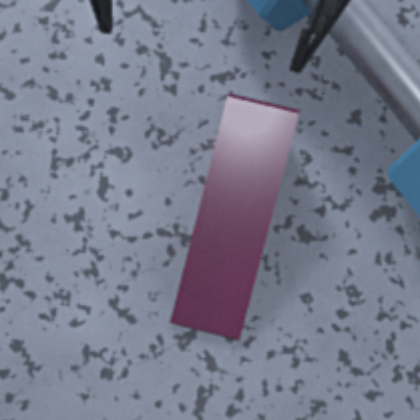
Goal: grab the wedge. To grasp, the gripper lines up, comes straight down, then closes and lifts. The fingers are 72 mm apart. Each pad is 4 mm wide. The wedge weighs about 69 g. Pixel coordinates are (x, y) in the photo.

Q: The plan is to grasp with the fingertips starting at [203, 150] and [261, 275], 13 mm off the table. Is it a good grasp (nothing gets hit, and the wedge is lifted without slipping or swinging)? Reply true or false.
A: false
